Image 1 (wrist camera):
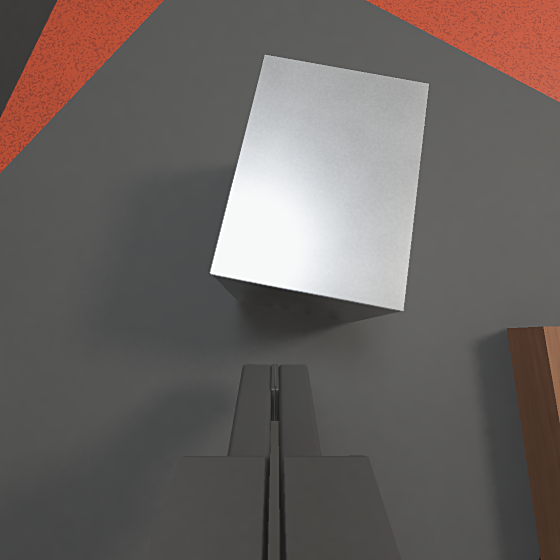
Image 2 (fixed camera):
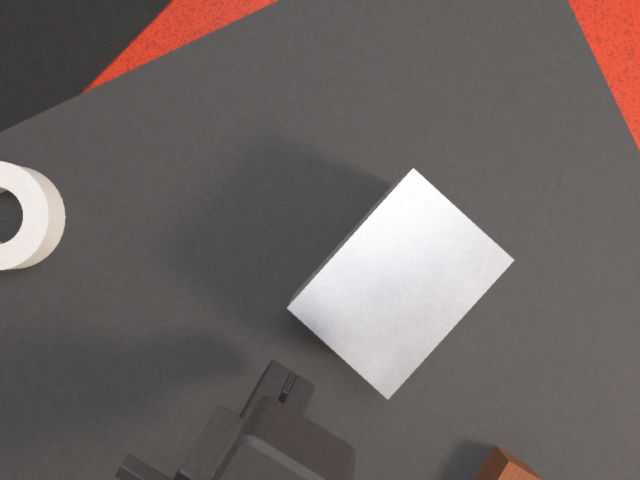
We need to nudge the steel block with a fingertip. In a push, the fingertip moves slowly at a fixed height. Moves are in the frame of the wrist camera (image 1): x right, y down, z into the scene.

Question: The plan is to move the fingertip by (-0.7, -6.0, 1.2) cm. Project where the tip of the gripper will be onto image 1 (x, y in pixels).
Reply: (260, 236)

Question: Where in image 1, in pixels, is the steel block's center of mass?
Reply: (315, 212)

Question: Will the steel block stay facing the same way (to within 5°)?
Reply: No.

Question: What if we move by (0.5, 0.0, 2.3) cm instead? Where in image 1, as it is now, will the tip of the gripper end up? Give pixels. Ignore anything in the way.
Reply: (286, 362)

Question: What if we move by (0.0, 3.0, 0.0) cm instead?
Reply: (275, 452)

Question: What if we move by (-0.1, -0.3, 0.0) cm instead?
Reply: (273, 371)
